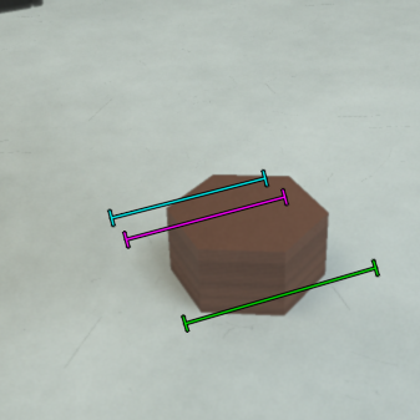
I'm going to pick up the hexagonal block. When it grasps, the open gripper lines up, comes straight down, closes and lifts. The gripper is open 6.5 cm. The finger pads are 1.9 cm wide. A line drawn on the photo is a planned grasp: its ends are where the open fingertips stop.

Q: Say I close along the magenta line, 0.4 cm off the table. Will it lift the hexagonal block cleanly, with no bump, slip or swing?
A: No
